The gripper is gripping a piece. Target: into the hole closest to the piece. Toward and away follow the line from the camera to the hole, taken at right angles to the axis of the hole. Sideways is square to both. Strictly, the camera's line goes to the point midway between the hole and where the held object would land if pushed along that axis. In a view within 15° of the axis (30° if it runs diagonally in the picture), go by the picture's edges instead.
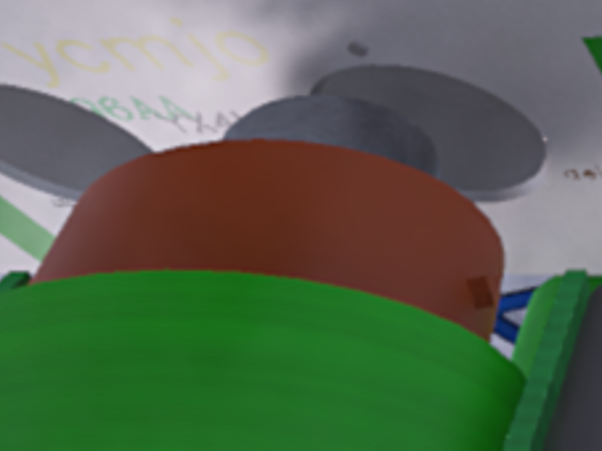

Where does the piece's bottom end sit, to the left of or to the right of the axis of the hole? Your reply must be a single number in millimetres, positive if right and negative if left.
-8.4

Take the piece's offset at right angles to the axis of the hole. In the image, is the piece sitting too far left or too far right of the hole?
Left

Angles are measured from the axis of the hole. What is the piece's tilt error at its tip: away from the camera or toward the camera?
The tip is off by 7° away from the camera.

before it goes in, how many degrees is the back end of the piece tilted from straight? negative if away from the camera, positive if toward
+7°

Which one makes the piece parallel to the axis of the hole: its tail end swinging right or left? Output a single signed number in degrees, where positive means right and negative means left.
-8

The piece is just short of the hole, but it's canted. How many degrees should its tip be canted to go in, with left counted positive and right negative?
-8°

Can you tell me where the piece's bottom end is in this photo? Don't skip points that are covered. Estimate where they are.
[336, 154]

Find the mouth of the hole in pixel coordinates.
[431, 139]

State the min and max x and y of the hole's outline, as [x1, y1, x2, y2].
[316, 70, 543, 198]

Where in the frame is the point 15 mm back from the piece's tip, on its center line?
[287, 288]

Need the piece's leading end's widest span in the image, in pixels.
209

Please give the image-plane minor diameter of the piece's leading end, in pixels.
111

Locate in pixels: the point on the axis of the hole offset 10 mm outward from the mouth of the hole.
[391, 223]

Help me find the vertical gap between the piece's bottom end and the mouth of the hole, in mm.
3.2

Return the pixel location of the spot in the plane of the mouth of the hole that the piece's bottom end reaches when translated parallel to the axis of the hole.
[349, 129]

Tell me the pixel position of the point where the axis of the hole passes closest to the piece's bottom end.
[418, 164]
